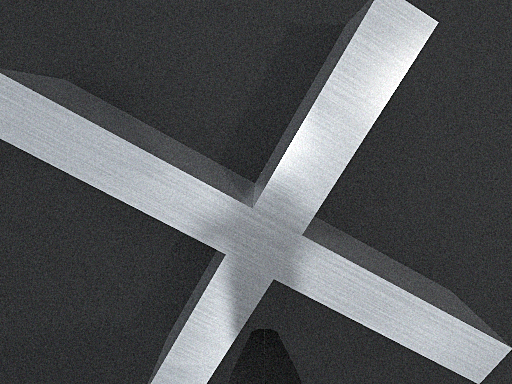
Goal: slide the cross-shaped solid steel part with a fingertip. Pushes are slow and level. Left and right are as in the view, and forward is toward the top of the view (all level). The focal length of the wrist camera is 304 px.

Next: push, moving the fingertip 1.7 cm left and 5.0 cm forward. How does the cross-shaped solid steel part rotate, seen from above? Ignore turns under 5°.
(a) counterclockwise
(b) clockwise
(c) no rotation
b
